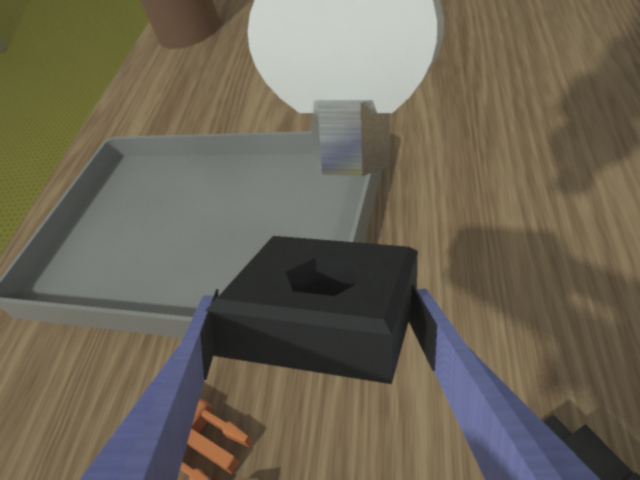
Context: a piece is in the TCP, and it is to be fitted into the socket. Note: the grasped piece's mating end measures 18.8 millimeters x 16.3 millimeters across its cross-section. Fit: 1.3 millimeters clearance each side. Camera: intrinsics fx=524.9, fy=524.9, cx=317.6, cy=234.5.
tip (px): (351, 165)
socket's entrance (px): (324, 275)
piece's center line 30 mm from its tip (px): (345, 31)
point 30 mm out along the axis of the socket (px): (317, 165)
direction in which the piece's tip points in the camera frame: [0.06, 0.91, 0.40]
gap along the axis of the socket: 30 mm
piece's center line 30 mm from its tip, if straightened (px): (346, 31)
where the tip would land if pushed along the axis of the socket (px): (354, 275)
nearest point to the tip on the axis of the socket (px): (317, 166)
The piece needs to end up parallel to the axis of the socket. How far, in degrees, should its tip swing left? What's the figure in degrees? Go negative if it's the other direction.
0
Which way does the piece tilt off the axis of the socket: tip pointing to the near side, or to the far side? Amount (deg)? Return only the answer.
near side, 1 deg
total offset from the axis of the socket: 8 mm
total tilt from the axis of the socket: 1 deg
